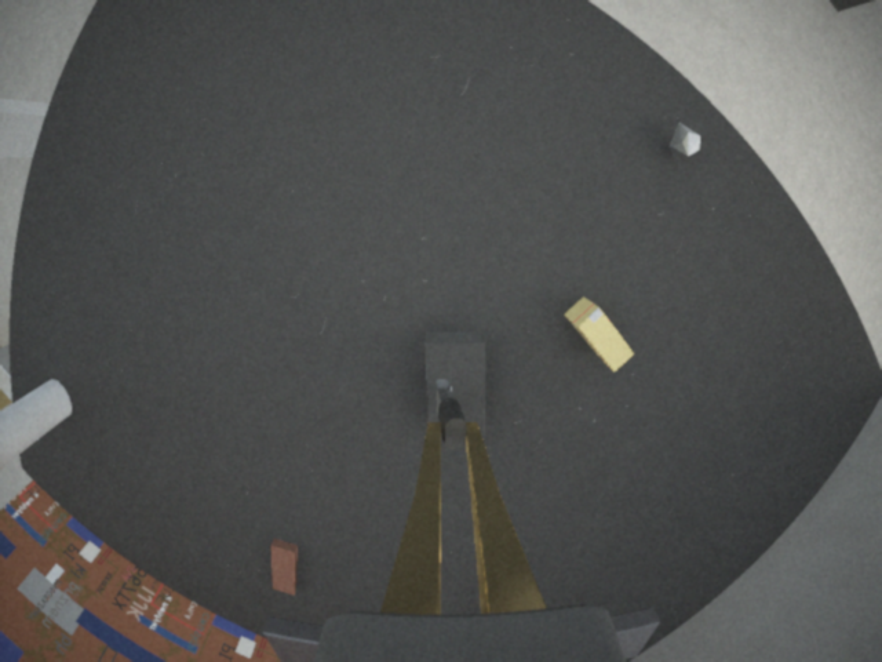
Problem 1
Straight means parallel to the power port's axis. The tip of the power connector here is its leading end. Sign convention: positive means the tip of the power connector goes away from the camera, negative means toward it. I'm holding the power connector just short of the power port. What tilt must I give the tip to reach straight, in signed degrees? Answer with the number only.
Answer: -3
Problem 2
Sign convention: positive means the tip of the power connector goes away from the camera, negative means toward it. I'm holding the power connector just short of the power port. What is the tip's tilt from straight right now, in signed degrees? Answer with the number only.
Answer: 3
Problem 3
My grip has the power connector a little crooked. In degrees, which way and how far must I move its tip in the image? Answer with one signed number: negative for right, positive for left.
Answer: -8°
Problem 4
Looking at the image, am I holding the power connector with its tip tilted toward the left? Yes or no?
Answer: Yes
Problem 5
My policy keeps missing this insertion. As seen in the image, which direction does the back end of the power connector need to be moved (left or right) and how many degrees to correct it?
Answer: Left, 8 degrees
